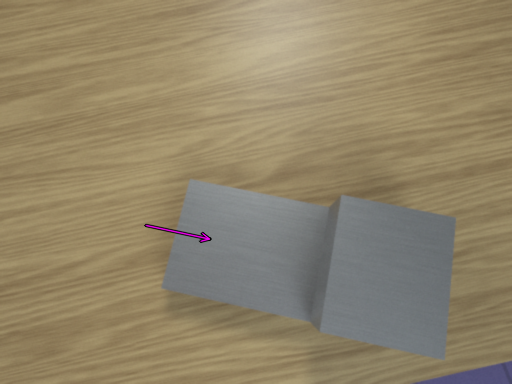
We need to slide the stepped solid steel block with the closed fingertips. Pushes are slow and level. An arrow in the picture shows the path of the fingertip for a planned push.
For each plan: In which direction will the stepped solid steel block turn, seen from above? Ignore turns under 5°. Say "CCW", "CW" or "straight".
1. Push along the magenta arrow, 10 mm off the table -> straight
